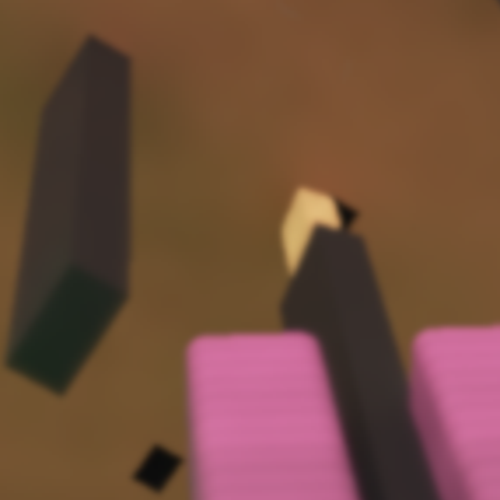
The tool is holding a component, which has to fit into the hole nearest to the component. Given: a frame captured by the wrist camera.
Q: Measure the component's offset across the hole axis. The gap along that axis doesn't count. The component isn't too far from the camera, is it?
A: No, it isn't.
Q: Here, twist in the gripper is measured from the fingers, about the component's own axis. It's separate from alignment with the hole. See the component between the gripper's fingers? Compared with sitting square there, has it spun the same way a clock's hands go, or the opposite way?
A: It has spun the same way as a clock's hands, by 21°.
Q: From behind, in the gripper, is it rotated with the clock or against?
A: with
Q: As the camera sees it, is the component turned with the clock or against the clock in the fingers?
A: with
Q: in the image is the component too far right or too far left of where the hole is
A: too far left
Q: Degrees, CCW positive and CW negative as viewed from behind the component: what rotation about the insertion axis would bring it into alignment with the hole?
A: -12°
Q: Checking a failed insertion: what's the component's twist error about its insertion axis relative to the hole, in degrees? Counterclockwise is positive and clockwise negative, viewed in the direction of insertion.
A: 12°
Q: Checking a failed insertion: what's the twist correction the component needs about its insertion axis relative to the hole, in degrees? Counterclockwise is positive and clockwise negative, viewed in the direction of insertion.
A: -12°
